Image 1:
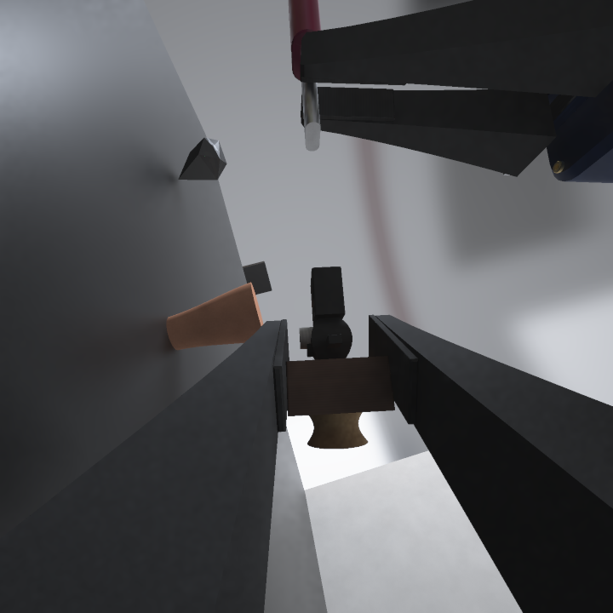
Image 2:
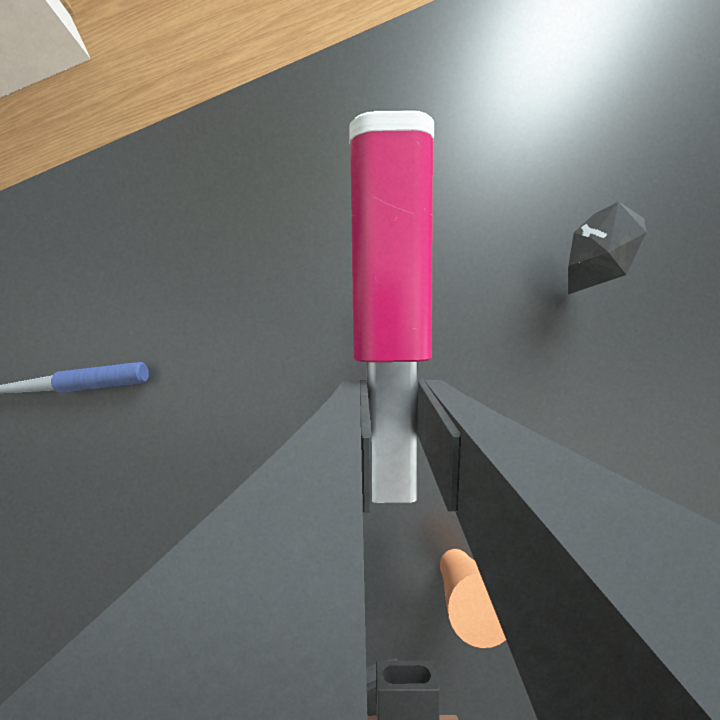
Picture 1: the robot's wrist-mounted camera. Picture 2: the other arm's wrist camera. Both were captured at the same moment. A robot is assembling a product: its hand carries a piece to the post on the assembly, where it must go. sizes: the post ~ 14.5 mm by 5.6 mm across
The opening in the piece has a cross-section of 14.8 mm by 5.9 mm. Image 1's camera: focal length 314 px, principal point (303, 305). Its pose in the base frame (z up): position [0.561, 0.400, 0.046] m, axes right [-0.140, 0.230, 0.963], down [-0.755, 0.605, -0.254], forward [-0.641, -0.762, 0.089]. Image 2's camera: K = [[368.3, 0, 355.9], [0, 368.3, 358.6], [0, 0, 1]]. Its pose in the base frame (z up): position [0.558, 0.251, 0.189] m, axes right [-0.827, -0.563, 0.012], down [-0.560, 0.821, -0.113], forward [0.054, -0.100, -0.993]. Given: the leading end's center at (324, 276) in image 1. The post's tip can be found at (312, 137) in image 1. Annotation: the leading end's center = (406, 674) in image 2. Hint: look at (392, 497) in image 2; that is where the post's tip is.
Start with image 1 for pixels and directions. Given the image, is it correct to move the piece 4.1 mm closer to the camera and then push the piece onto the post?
Yes. It's already straight, so go ahead.
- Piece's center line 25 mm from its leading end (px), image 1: (329, 346)
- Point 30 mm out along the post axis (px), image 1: (317, 204)
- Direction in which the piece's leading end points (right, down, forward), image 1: [-0.05, -0.96, 0.27]
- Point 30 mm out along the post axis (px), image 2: (393, 592)
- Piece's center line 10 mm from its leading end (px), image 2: (406, 703)
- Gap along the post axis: 56.5 mm
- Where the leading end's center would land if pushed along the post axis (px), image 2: (406, 499)
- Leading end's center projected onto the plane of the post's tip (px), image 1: (314, 145)
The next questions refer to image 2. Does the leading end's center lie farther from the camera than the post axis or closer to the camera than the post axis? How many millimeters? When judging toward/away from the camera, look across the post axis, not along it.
0.4 mm closer
